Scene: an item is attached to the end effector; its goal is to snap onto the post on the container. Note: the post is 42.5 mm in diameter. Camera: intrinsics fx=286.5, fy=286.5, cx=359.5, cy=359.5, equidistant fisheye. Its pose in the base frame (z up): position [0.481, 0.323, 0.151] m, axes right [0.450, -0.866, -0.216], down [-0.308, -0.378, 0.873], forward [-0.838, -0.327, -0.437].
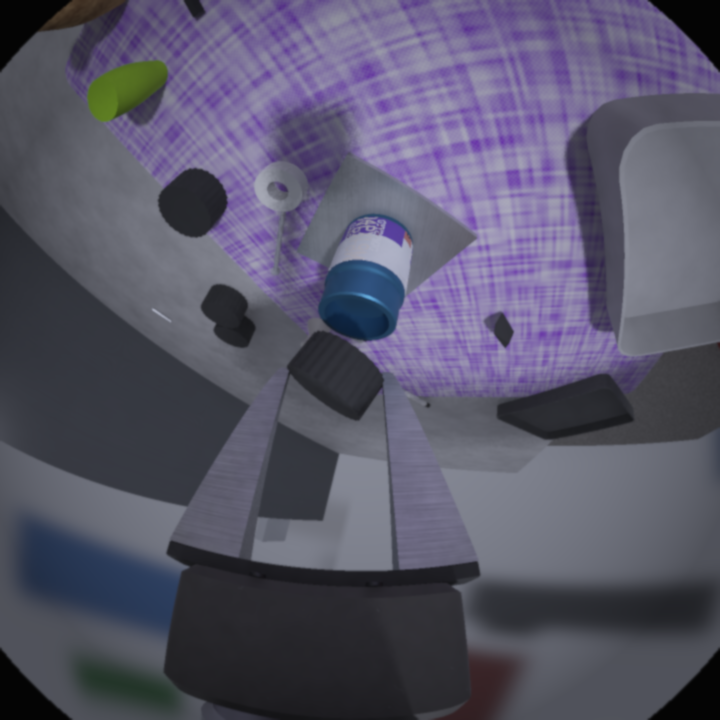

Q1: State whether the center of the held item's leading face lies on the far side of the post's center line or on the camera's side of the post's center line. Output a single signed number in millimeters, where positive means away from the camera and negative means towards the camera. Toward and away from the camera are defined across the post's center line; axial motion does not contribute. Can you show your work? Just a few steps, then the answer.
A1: Leading end at (347, 360), post at (356, 319)
Gap along the axis ≈ 15.9 mm
Pushed straight on, it lands at (354, 336)
Its miss has a component of 16.3 px away from the camera
Scale that way ≈ 0.96 px/mm
Offset = 16.3 / 0.96 = 17.0 mm
Answer: +17.0
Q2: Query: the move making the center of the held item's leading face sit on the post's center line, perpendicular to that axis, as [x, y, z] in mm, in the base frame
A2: [15.8, 6.5, 0.0]
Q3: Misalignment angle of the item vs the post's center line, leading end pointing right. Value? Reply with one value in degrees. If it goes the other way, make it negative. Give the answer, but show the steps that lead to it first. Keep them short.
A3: Leading end at (347, 360)
20 mm back along its center line: (326, 389)
If it were straight, that would be at (338, 394)
The difference has a component of 13.4 px left
At about 1.9 px/mm, that's 13.4 / 1.9 = 7.1 mm
Its back end leans asin(7.1 / 20) = 21° that way, so its leading end points right
Answer: +21
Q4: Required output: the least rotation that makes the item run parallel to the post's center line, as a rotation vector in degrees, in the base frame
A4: [18, 11, 0]
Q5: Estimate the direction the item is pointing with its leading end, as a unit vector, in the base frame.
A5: [0.20, -0.31, -0.93]
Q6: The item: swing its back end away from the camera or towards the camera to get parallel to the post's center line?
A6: towards
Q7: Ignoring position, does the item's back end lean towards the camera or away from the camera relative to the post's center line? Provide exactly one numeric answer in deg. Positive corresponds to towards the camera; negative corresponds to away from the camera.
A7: -5
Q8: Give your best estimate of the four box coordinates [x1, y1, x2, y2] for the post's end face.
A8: [319, 294, 394, 340]
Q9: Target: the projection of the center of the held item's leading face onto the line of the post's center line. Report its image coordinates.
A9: (349, 345)
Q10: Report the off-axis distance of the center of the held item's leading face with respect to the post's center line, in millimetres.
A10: 17.1
